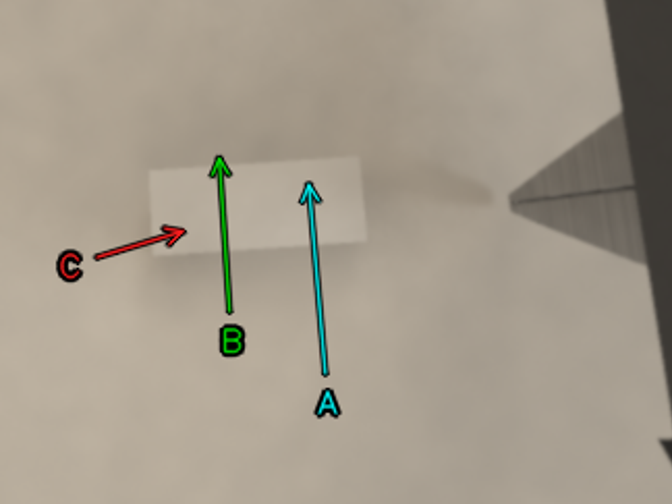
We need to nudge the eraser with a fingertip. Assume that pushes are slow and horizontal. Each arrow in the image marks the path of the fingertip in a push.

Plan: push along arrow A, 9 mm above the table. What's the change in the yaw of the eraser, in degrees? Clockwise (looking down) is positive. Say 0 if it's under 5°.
-30

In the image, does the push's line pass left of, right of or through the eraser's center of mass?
Right of it

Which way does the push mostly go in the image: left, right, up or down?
up

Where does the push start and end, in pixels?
From (325, 373) to (308, 184)
